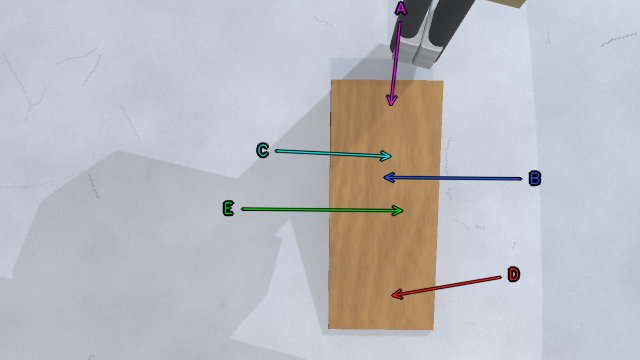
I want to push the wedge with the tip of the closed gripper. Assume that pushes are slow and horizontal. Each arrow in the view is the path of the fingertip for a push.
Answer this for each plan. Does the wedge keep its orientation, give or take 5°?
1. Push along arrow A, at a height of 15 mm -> Yes.
